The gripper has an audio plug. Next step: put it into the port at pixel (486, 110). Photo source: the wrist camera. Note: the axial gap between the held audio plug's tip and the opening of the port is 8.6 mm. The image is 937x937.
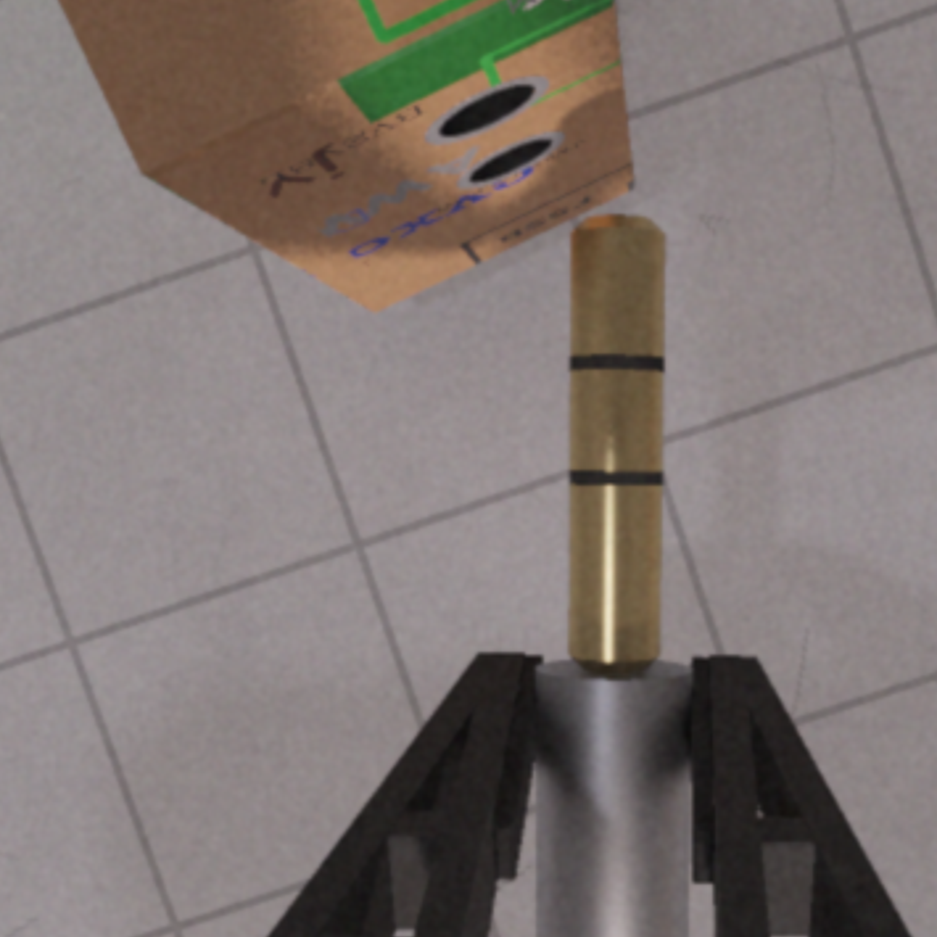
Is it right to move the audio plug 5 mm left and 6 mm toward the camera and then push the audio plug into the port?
No. Swing the audio plug's tail end 26° right, pivoting on its tip. Then make that move, and guide it straight in.
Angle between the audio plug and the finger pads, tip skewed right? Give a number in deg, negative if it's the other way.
0
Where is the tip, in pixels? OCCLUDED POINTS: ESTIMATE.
(618, 219)
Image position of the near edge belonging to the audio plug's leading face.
(616, 214)
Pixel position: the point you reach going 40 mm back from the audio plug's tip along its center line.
(612, 811)
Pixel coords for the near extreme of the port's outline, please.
(479, 97)
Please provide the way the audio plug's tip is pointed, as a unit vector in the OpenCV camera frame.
[0.01, -0.99, -0.11]
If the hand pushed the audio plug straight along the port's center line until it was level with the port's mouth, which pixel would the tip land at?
(563, 99)
